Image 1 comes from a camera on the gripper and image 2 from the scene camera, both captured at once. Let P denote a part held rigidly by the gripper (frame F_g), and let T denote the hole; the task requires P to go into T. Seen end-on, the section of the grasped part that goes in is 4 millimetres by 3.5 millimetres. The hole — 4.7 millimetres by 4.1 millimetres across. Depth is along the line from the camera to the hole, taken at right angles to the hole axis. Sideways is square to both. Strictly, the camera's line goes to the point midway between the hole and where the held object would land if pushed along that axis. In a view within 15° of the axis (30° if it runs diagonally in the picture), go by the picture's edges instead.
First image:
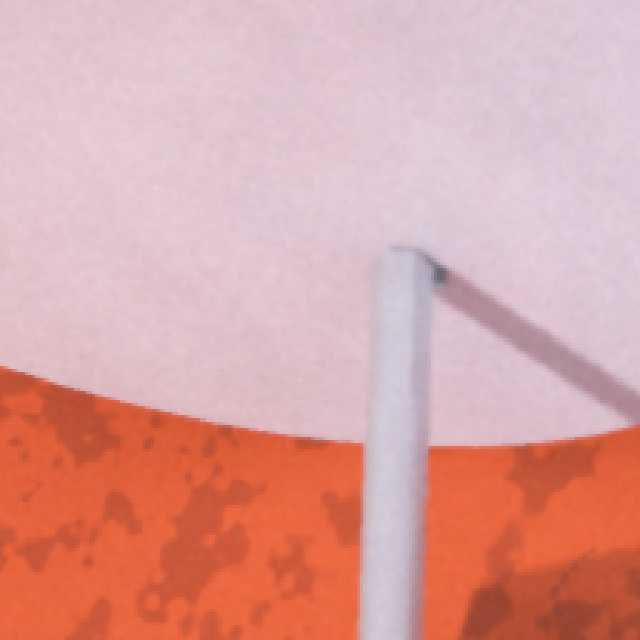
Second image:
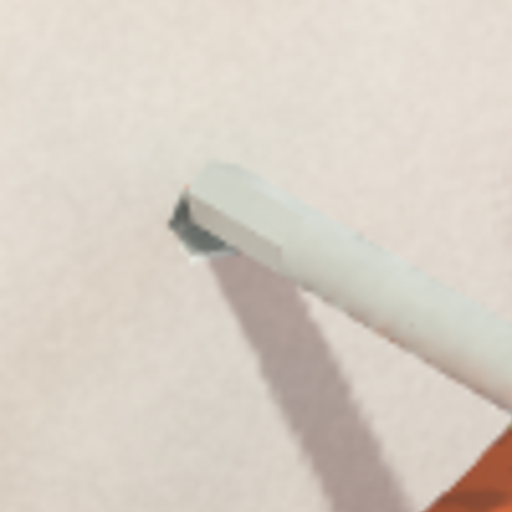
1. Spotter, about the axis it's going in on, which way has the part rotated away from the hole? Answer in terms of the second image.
Clockwise
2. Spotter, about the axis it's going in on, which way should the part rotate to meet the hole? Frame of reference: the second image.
Counterclockwise
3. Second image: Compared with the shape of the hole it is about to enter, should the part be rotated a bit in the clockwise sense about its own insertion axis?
No
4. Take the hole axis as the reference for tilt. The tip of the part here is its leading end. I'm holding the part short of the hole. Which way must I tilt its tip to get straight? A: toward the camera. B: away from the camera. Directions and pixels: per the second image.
B
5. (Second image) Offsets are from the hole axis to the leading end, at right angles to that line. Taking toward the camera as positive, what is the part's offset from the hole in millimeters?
1 mm
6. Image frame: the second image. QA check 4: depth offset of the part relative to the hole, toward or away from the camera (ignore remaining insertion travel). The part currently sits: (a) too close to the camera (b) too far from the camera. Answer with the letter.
a
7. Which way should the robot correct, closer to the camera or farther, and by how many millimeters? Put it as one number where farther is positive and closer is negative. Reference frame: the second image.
+1 mm
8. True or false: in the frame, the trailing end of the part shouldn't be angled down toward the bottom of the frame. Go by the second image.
False
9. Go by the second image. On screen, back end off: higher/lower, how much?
Higher, 9°
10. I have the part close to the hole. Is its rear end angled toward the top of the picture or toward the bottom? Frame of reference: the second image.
Top
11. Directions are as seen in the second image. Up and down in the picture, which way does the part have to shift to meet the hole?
Down
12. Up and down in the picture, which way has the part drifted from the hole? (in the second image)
Up
